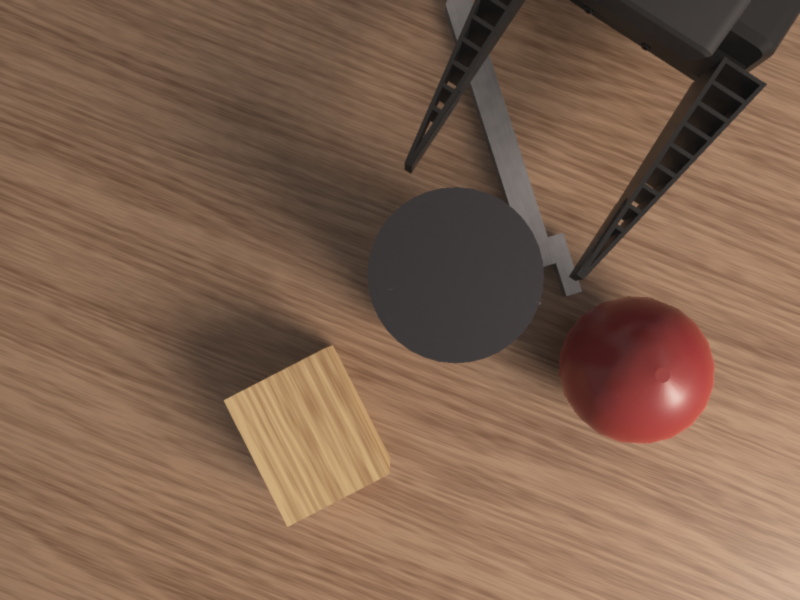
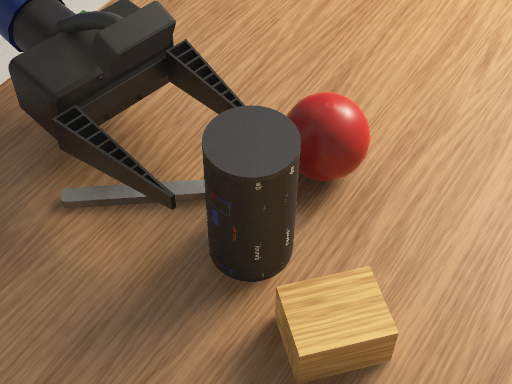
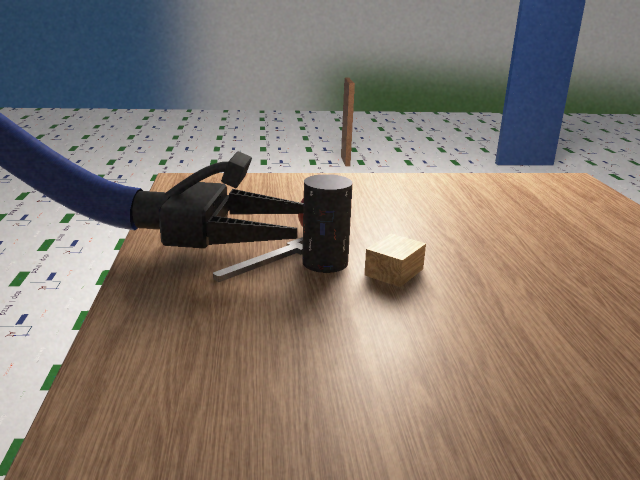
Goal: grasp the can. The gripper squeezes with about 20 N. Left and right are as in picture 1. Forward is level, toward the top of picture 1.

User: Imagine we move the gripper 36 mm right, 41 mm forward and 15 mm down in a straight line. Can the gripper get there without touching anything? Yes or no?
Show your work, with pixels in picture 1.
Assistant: Path of the gripper's tip: [491, 223] to [561, 143]
Height above the table: 62 mm to 47 mm
Nothing is in the way.
Answer: Yes
